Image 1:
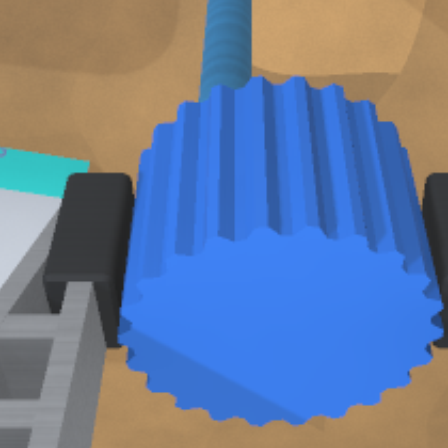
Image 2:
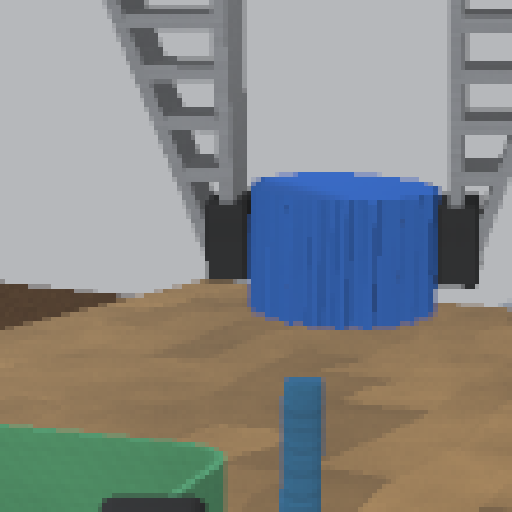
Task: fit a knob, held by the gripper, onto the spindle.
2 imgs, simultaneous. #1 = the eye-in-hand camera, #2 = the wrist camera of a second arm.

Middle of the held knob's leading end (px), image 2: [341, 306]
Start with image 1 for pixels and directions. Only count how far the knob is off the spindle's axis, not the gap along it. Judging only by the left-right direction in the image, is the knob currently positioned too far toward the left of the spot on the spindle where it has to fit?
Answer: No
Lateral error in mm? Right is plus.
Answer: 7 mm
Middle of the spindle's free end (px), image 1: [224, 113]
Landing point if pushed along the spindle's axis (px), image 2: [339, 382]
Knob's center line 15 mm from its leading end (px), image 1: [279, 274]
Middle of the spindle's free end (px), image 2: [303, 380]
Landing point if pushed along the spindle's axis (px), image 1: [272, 111]
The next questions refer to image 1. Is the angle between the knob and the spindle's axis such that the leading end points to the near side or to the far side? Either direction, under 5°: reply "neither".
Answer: neither
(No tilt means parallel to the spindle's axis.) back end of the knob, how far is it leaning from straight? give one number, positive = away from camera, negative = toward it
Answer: +3.9°
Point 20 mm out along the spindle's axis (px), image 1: [220, 212]
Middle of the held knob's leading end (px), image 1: [274, 180]
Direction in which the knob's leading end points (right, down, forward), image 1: [-0.04, -0.56, 0.83]
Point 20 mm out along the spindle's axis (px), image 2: [306, 276]
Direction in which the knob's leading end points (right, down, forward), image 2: [-0.05, 0.99, 0.16]
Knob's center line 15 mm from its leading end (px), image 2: [344, 228]
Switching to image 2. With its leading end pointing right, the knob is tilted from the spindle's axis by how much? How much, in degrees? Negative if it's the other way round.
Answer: -0.4
